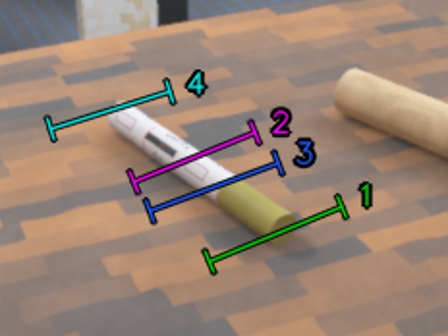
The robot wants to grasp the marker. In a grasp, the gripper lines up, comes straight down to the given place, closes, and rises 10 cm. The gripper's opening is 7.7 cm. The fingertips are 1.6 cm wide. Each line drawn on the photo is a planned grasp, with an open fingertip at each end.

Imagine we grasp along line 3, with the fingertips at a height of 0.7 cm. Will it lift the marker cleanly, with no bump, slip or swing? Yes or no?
Yes
